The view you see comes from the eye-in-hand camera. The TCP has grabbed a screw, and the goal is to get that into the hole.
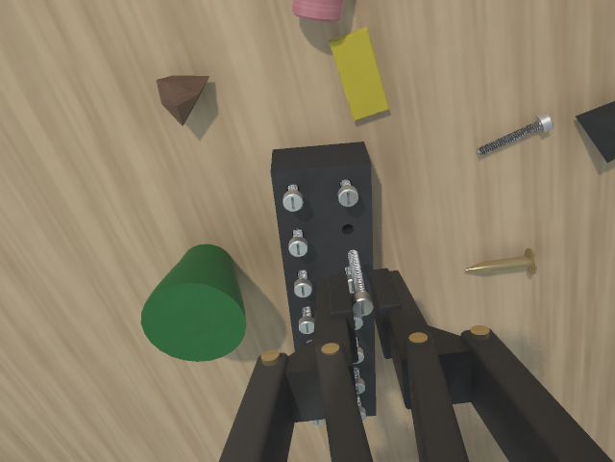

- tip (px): (352, 253)
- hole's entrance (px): (347, 229)
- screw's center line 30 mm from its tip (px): (362, 306)
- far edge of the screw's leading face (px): (353, 257)
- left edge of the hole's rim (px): (342, 230)
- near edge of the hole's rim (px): (347, 224)
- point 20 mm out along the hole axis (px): (352, 256)
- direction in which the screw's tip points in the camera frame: [-0.04, -0.54, 0.84]
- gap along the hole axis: 23.1 mm
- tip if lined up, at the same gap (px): (353, 261)
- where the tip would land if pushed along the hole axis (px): (347, 222)
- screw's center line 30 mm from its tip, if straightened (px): (362, 305)
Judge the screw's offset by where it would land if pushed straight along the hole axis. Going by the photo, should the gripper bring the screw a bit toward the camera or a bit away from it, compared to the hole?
A bit away from the camera, 3.4 mm.
